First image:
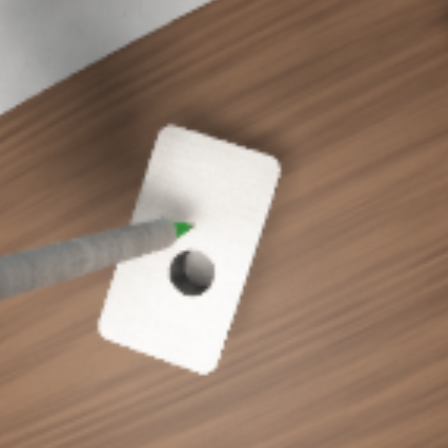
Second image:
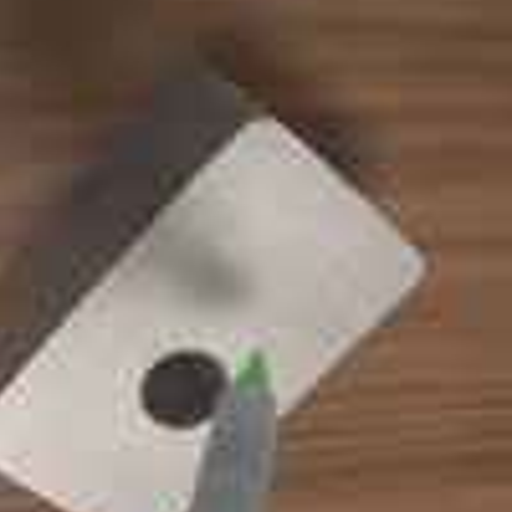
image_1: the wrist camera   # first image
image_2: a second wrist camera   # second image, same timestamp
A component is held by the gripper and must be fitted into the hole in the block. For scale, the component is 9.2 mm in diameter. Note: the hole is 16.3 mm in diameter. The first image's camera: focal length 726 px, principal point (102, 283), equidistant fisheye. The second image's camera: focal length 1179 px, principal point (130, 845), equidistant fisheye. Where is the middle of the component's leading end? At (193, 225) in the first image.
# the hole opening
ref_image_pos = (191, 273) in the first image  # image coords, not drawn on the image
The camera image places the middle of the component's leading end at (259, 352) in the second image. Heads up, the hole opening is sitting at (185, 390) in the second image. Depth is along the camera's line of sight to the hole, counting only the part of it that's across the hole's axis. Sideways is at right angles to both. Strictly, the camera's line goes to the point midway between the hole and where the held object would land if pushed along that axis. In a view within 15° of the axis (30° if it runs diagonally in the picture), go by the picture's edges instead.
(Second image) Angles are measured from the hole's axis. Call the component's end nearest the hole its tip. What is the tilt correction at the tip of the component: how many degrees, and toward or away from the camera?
11° toward the camera

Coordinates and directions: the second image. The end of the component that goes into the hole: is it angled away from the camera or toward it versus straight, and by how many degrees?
Away from the camera, 11°

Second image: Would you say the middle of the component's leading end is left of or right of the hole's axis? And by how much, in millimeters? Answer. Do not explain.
14.1 mm right

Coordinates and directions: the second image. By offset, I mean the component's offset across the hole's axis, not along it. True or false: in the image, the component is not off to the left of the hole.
True

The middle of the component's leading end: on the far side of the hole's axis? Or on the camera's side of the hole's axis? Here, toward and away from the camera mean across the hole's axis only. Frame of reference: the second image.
camera's side

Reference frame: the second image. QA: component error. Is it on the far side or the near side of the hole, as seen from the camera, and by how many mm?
Near side, 8.4 mm

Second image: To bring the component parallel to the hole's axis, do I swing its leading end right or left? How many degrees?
18° left
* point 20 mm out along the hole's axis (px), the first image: (184, 276)
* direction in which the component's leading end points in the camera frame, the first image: [0.55, -0.18, 0.82]
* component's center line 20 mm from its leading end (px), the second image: (247, 406)
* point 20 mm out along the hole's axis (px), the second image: (212, 446)
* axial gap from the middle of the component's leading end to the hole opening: 14.5 mm
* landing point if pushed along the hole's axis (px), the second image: (235, 316)
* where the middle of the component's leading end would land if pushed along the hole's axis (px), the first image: (198, 225)

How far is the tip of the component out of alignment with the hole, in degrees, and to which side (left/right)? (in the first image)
20 degrees, right

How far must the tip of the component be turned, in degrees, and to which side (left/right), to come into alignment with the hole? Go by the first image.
20 degrees, left
